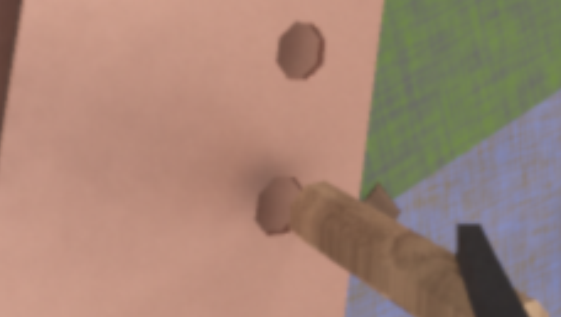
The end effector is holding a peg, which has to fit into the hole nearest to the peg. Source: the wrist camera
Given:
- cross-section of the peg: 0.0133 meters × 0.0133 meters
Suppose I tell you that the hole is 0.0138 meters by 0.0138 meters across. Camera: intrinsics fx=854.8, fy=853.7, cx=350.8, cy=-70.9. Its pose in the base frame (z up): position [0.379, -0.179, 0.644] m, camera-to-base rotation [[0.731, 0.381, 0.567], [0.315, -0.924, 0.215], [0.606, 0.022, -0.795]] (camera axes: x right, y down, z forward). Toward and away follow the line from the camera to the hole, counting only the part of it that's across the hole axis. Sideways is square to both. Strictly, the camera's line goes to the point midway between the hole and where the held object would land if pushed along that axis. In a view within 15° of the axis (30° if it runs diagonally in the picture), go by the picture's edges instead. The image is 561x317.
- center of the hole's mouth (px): [281, 206]
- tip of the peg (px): [314, 210]
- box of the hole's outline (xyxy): [256, 177, 306, 235]
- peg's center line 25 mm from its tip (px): [381, 252]
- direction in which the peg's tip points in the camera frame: [-0.60, -0.09, 0.80]
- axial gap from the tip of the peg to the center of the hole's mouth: 11 mm
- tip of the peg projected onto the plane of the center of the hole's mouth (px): [288, 198]
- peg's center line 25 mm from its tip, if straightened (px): [382, 244]
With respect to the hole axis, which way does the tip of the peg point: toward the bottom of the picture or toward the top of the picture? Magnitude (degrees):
4° up
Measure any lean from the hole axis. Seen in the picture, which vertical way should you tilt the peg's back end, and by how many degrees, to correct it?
Up, 4°
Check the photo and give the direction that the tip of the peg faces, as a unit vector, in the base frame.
[-0.02, 0.07, -1.00]
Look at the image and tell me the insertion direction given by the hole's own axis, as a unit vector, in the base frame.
[0.00, 0.00, -1.00]
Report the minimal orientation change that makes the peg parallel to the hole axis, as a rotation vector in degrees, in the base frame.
[-4, -1, 0]
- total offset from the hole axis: 3 mm
